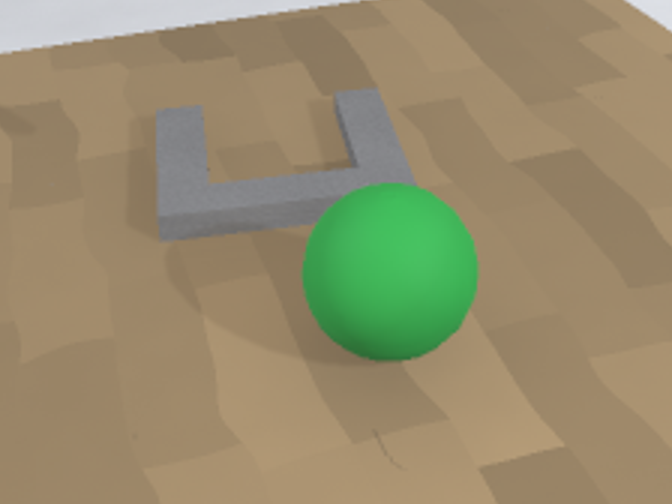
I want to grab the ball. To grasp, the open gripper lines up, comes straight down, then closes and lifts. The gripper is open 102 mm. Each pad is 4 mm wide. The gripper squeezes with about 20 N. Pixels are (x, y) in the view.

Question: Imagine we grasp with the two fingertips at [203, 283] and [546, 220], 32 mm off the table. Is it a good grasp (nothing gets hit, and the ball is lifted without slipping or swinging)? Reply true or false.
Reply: true
